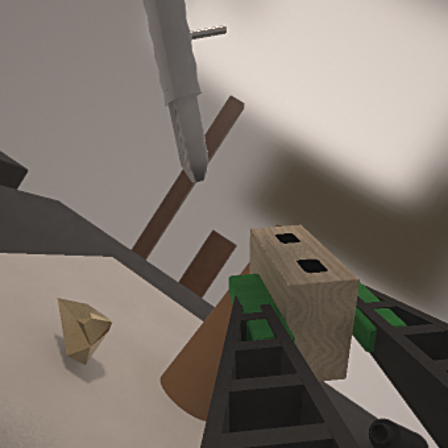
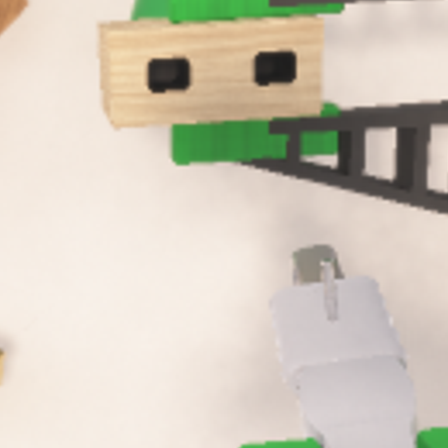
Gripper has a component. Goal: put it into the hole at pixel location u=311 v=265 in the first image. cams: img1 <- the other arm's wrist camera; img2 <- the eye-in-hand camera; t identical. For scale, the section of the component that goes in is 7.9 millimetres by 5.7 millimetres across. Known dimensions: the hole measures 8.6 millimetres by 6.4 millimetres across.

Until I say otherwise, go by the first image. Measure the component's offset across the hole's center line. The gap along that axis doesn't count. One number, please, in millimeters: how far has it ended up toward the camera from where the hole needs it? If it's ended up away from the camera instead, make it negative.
+8 mm

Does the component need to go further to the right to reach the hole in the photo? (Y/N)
Y

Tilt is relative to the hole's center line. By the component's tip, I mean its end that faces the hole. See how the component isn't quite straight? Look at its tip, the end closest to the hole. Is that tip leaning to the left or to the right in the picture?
Right

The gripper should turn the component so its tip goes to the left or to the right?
So the tip goes to the left.

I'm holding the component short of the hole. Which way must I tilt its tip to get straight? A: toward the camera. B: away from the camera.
B

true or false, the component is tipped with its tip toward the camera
true
